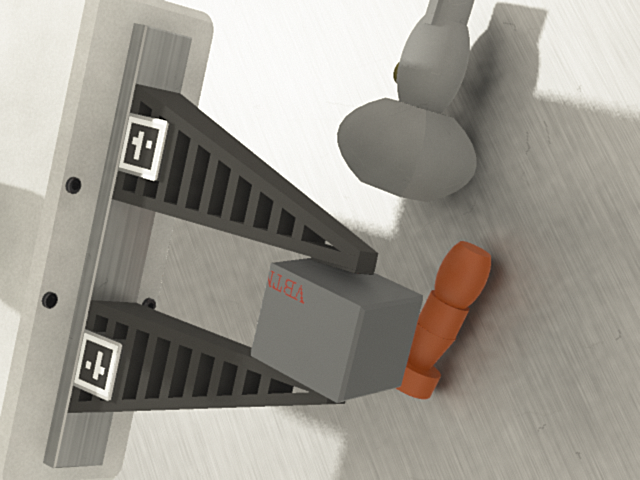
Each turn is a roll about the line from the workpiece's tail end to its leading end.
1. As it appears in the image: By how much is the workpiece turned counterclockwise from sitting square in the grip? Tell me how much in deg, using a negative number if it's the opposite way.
9

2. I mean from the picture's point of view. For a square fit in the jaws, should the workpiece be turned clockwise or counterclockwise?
Clockwise
